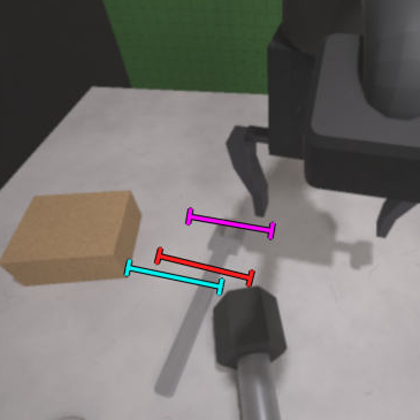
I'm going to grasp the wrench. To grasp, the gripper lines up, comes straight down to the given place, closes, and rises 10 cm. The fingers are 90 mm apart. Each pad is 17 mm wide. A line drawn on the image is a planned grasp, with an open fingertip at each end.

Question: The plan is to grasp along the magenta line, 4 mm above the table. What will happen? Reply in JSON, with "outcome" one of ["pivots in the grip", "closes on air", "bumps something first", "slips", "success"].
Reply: {"outcome": "success"}
